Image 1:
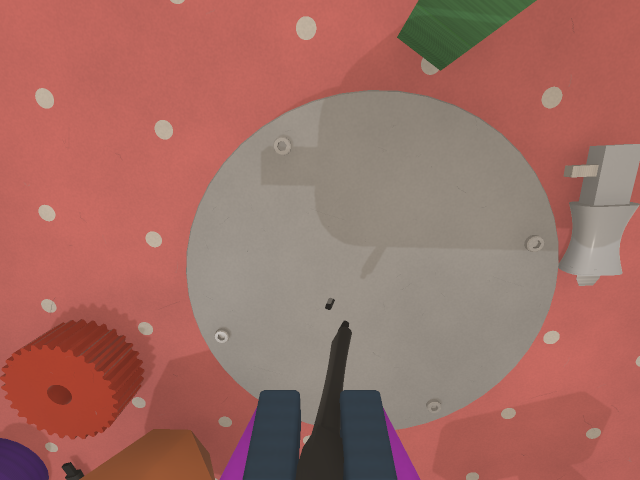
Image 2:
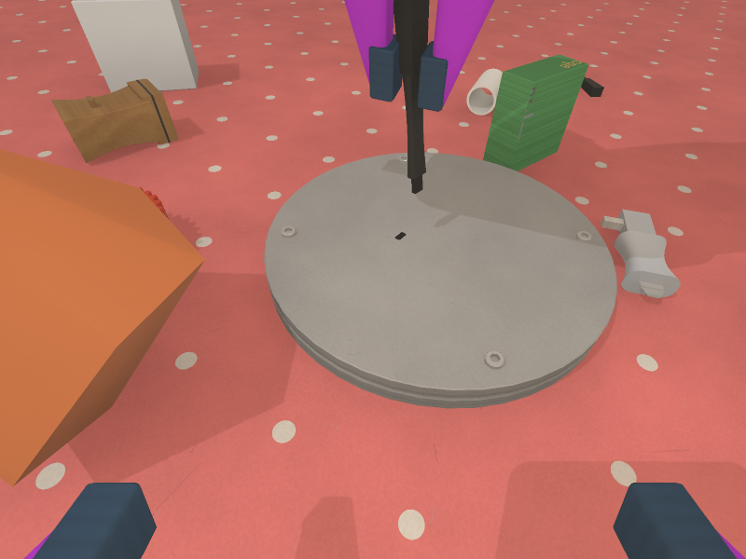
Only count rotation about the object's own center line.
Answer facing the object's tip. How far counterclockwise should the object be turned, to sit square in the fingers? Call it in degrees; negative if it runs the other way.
-27
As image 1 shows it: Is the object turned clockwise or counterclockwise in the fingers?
Clockwise
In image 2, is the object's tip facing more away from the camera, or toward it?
Away
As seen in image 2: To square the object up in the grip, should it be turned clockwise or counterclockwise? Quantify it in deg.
Counterclockwise, 27 degrees
